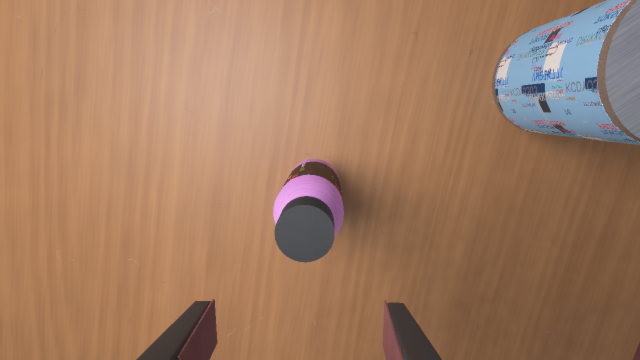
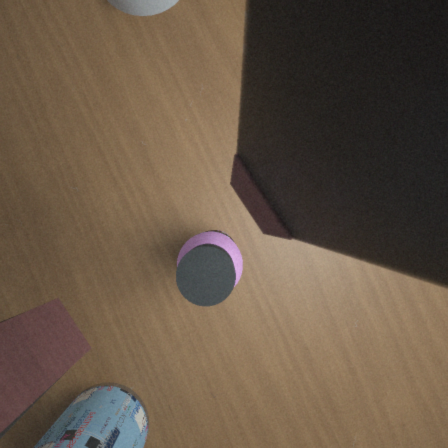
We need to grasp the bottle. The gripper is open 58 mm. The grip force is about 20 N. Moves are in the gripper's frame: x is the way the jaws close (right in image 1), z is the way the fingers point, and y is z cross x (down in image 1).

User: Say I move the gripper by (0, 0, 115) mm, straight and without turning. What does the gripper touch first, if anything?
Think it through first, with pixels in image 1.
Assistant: Path of the gripper's tip: (299, 322) to (313, 221)
Height above the table: 160 mm to 45 mm
Nothing is in the way.
Answer: Nothing
